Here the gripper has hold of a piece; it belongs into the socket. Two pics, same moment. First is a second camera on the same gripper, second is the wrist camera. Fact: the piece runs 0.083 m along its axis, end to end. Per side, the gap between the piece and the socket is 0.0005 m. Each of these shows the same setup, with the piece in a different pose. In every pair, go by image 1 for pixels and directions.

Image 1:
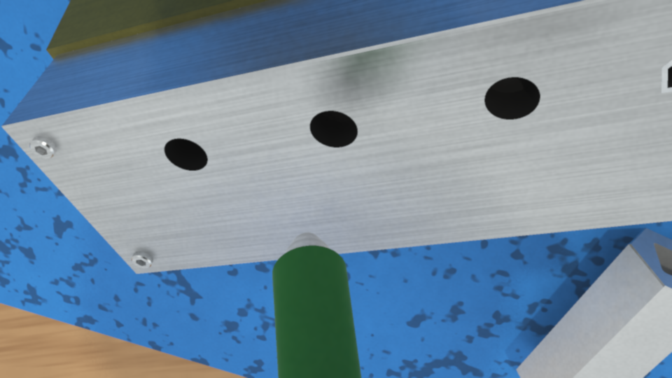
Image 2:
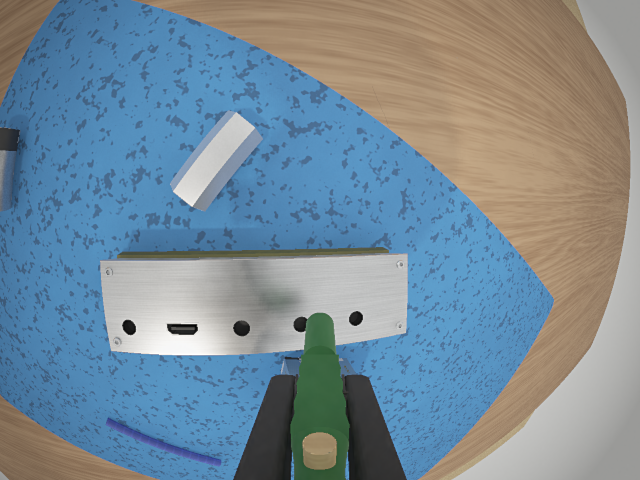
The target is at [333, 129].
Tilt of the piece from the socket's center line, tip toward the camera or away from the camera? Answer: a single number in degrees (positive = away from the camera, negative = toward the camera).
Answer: 11.6

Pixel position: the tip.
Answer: [306, 241]

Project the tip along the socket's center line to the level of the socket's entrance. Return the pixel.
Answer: [324, 163]

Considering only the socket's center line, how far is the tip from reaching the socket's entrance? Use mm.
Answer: 17 mm

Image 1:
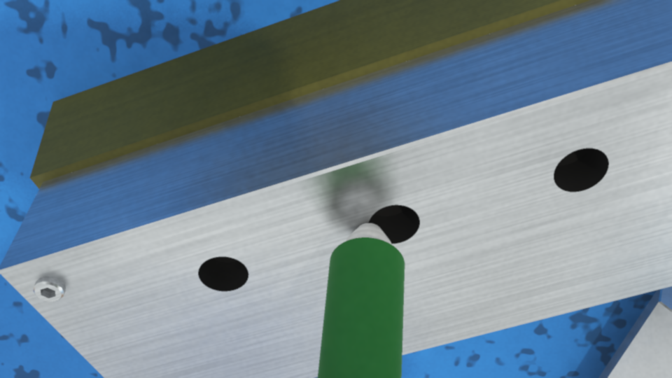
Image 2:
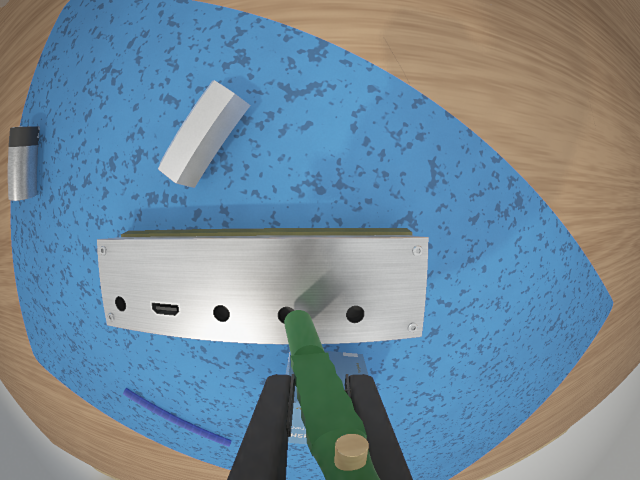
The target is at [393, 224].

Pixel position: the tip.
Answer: [369, 232]

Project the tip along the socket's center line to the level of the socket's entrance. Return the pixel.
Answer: [368, 230]

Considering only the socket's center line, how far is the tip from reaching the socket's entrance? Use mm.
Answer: 0 mm

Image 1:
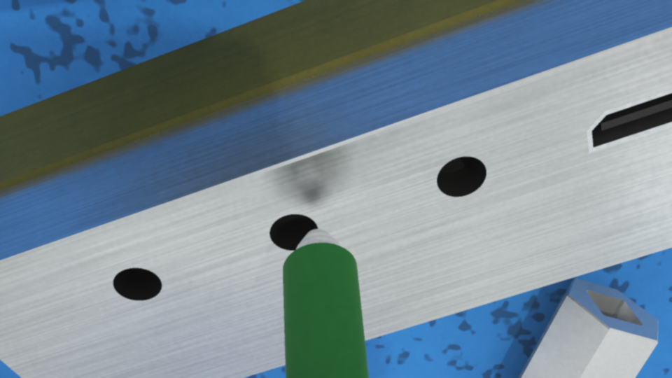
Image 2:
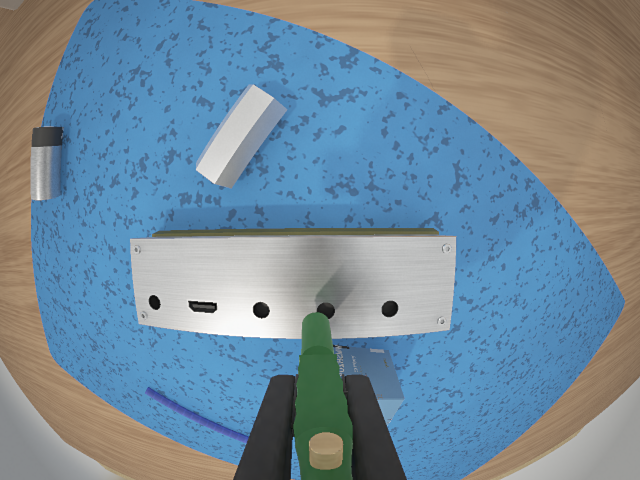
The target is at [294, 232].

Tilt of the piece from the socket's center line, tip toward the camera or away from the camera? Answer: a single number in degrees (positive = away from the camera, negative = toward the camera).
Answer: -0.6

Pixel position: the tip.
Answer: [317, 238]

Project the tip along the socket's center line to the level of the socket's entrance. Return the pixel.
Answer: [315, 216]

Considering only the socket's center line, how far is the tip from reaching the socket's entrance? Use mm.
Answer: 5 mm

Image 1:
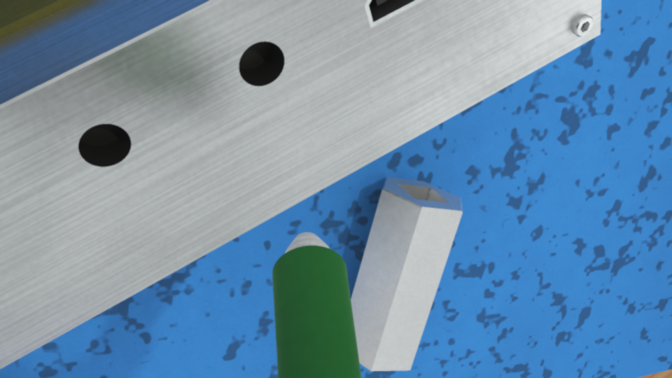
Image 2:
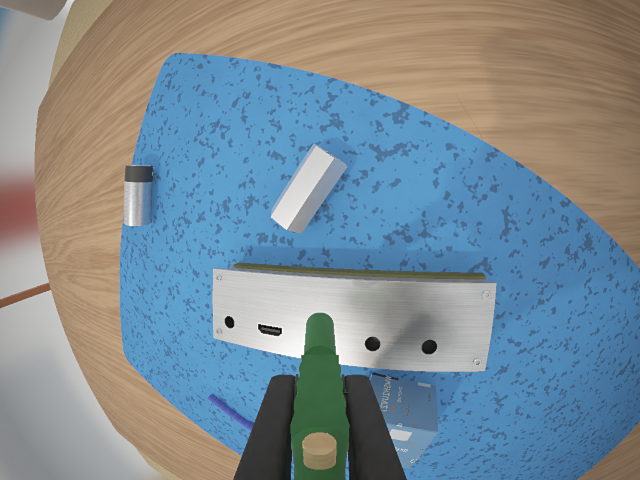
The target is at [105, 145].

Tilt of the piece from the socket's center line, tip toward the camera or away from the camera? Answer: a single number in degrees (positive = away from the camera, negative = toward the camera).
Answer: 4.9

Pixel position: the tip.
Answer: [306, 241]

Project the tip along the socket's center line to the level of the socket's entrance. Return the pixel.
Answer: [254, 158]

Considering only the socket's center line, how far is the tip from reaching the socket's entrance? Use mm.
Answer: 23 mm
